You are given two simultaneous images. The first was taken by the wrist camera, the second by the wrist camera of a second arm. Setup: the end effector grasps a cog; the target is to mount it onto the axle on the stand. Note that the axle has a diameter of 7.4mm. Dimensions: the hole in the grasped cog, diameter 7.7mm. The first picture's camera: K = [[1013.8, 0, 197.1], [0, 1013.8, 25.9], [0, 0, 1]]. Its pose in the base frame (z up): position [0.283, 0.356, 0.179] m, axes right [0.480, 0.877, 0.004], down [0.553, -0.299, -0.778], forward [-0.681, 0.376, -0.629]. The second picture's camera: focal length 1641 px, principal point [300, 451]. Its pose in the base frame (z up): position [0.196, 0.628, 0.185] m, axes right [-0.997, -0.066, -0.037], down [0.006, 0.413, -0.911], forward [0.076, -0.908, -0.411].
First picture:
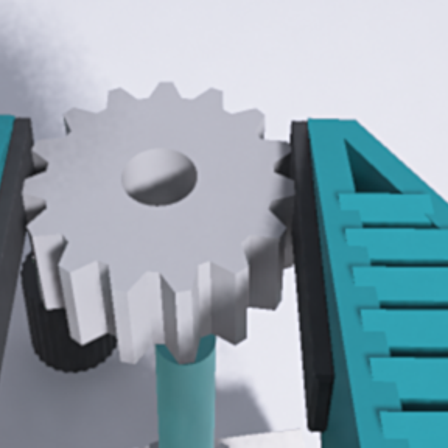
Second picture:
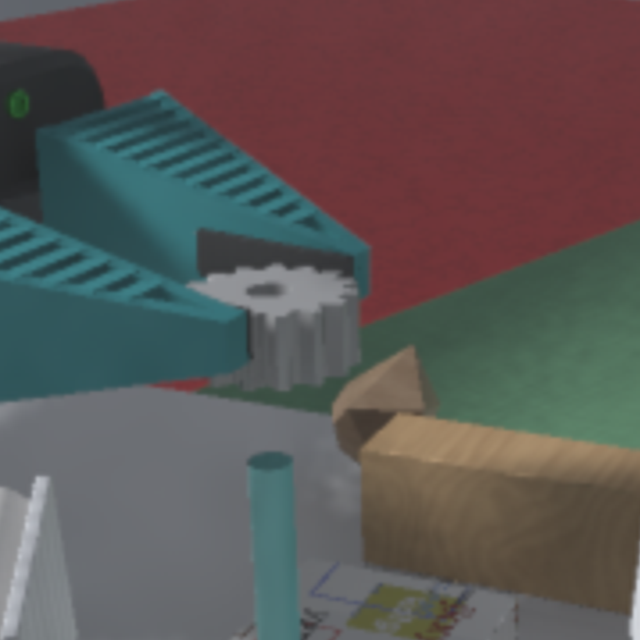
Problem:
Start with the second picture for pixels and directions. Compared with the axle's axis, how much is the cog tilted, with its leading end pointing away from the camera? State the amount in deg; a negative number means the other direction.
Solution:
-1.8
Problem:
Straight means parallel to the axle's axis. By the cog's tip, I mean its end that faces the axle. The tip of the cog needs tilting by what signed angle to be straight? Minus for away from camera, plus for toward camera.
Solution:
-1.8°
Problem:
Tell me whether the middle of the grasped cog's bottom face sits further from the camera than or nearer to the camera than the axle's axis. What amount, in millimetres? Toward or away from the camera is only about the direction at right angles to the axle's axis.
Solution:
further, 2 mm
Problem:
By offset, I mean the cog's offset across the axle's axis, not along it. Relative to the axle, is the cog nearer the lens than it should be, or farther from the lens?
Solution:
Farther
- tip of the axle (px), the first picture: [185, 337]
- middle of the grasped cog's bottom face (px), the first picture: [164, 249]
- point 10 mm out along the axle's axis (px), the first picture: [185, 285]
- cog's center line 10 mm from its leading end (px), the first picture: [160, 188]
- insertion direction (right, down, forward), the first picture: [0.00, 0.78, 0.63]
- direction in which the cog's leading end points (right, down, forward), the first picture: [0.02, 0.76, 0.64]
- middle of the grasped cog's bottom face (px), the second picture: [272, 361]
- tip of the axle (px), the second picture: [270, 460]
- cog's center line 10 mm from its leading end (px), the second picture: [269, 301]
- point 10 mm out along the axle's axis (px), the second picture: [267, 403]
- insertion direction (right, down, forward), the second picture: [0.04, 0.91, 0.41]
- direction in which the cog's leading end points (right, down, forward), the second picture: [0.04, 0.92, 0.38]
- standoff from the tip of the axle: 16 mm
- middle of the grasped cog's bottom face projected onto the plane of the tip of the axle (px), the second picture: [277, 455]
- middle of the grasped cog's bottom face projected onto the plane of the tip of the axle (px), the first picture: [166, 338]
